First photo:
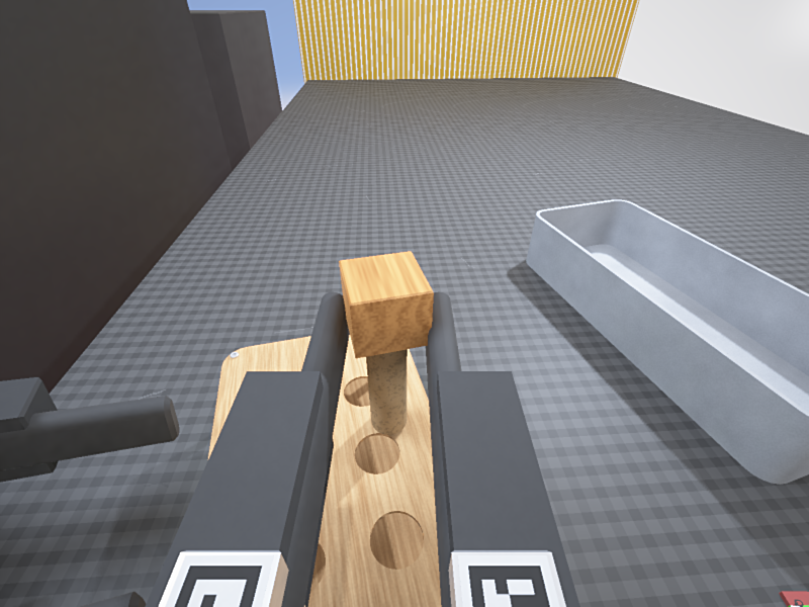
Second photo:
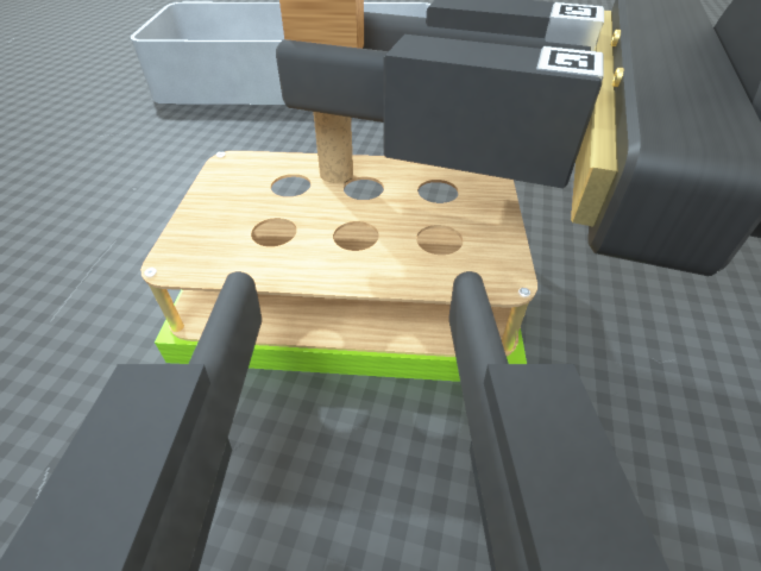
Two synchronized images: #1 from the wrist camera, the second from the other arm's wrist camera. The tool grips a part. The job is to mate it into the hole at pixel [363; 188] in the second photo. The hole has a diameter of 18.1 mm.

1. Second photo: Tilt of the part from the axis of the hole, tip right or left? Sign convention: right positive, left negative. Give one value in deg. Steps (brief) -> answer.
Tip at (336,173)
50 mm back along its center line: (328,57)
If it were straight, that would be at (327,57)
The difference has a component of 0.5 px right
At about 2.67 px/mm, that's 0.5 / 2.67 = 0.2 mm
Its tail end leans asin(0.2 / 50) = 0° that way
Answer: 0

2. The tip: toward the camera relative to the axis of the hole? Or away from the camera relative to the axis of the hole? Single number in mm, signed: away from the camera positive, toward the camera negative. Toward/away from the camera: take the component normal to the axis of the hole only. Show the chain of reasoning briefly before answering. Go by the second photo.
The second photo: tip at (336,173), hole at (363,188)
The first photo: tip at (389,419), hole at (377,452)
Let g be the gap along the axis, d the offset away from the second photo's camera, and s the offset to the right in the second photo
s ≈ -11.9 mm
In the second photo it looks 6.7 mm out along the axis: 0.83 g + 0.56 d + 0.02 s = 6.7
In the first photo it looks 6.0 mm across the axis (right is positive): 0.96 d + 0.28 s = 6.0
Solving: g = 1.8 mm, d = 9.7 mm
Answer: 9.7

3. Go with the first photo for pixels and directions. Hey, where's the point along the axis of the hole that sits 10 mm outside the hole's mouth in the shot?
(376,438)

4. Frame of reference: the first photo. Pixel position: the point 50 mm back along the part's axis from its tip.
(385,331)

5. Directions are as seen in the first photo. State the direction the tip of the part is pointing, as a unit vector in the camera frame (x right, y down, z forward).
[0.00, 0.79, 0.61]

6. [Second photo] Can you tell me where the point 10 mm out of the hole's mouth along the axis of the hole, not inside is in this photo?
(363,168)

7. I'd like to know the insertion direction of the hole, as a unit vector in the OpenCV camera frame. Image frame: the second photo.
[0.01, 0.70, 0.72]

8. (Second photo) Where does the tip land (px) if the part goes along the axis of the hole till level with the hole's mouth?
(336,177)

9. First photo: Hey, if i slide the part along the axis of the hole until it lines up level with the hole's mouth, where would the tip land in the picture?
(389,421)
